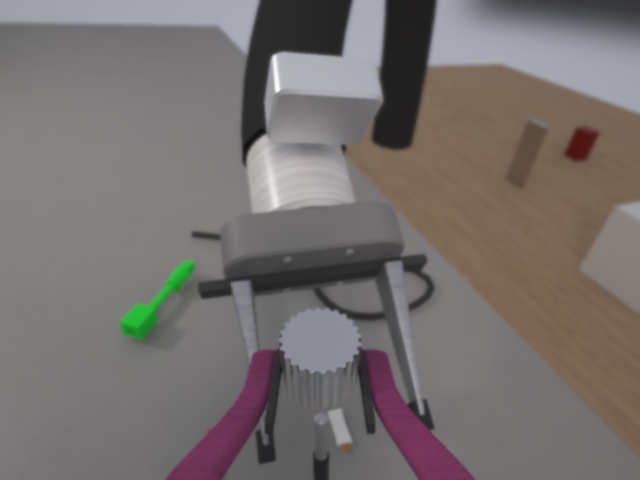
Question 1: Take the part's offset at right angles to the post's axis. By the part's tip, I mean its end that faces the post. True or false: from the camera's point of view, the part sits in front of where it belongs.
True

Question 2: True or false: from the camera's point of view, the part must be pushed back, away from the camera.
True

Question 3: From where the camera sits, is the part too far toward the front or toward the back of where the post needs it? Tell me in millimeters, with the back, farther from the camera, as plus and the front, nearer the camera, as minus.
-1.6 mm
